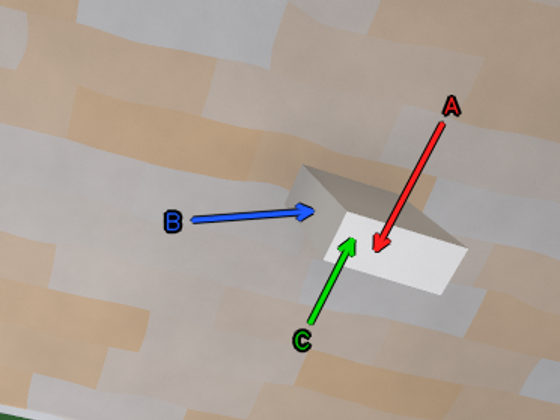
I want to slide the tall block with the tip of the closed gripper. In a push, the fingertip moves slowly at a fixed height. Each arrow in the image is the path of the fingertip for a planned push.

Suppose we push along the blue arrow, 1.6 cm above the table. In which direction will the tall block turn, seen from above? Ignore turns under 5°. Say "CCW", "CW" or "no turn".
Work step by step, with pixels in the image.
The push goes from (193, 220) to (311, 211).
In the image, it goes mostly right.
The center of mass is at (365, 223). Projected to the push's height, it's at (350, 209).
The push's line passes through the center of mass.
Pushing right, through the center of mass, slides it with almost no turn.
Answer: no turn
